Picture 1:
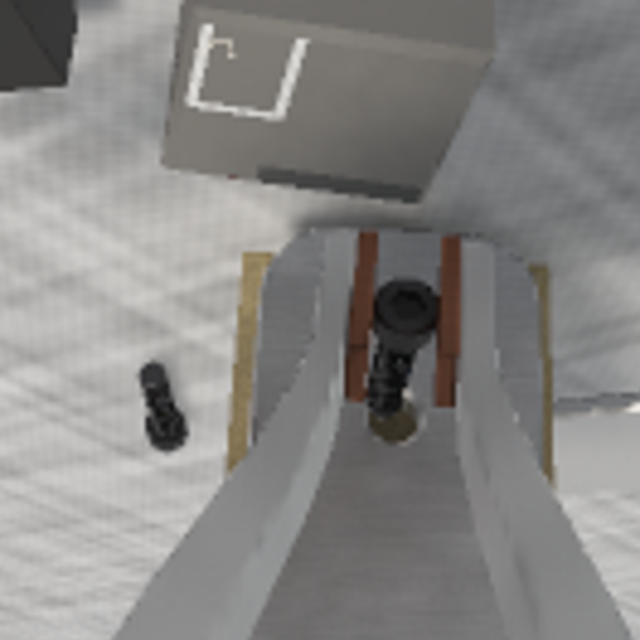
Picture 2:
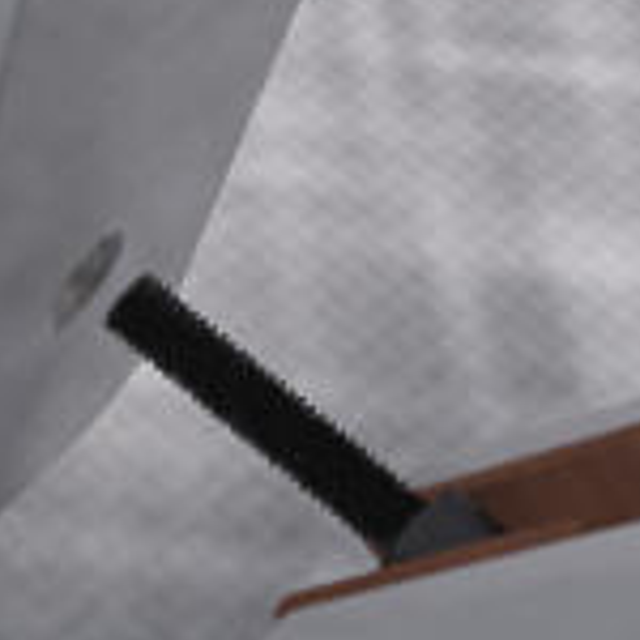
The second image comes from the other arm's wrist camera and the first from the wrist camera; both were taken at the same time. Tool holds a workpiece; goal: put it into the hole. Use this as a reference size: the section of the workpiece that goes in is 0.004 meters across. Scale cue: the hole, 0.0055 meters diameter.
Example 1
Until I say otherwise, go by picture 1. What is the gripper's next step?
Tilt the workpiece's rear end 3 degrees left, pivoting on its tip. Move the workpiece 1.4 mm right and 0.6 mm to the near side. Then push it straight in.
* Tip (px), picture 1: (382, 402)
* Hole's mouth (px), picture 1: (394, 416)
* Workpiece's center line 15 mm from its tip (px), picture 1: (399, 339)
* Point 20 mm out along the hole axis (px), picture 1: (405, 336)
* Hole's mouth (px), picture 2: (84, 282)
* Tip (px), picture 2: (126, 299)
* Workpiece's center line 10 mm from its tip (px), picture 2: (275, 421)
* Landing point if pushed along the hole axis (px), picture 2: (96, 277)
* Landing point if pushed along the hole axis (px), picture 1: (381, 410)
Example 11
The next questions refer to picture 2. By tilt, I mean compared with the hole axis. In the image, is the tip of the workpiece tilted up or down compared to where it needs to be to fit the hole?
up
